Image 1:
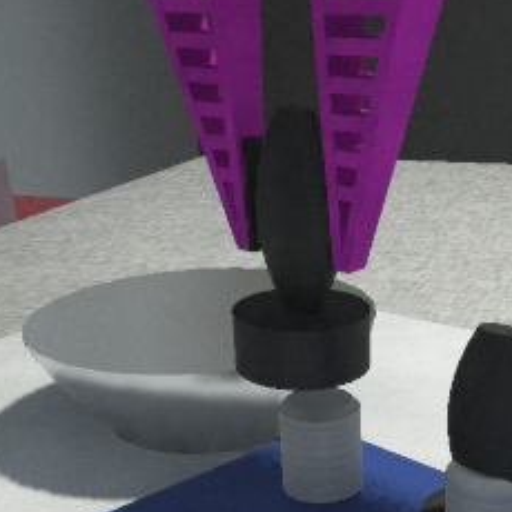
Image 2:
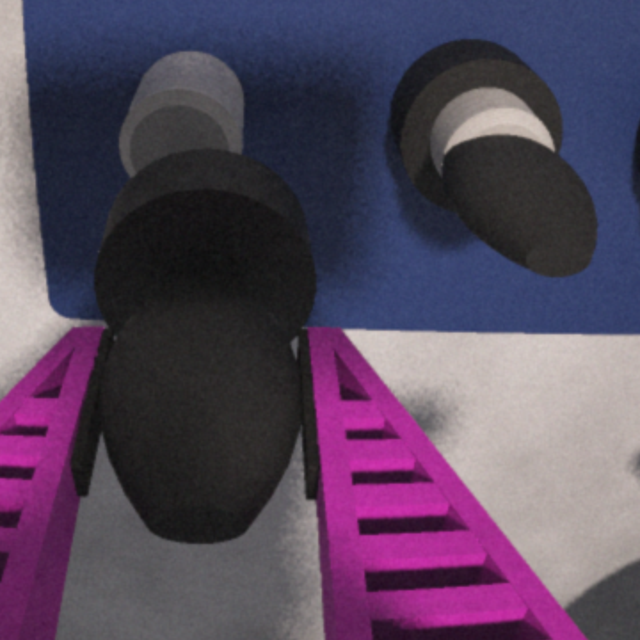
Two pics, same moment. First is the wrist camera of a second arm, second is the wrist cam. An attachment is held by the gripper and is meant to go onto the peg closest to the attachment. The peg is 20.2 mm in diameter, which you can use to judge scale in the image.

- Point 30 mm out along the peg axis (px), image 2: (158, 247)
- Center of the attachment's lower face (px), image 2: (206, 241)
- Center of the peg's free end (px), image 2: (179, 152)
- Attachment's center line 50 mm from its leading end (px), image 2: (198, 490)
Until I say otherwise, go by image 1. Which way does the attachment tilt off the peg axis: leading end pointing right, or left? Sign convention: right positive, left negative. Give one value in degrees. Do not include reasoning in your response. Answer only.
-1.4
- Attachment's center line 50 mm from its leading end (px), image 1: (296, 133)
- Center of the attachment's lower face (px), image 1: (303, 364)
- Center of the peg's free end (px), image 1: (318, 398)
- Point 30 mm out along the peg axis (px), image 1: (313, 276)
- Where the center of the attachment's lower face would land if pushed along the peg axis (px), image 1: (306, 415)
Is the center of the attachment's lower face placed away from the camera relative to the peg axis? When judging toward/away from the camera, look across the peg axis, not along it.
No
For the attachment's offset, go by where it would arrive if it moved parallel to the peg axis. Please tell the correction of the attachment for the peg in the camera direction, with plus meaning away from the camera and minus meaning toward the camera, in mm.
+10.0 mm
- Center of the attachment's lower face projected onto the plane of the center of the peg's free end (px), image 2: (210, 203)
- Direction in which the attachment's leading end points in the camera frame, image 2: [-0.03, -0.53, 0.85]
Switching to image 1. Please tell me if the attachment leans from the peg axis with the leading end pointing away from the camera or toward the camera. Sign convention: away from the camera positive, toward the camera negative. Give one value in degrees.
+1.3
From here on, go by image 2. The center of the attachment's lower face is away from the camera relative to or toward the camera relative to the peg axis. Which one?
Away
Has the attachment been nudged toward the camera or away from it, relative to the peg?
Away from it
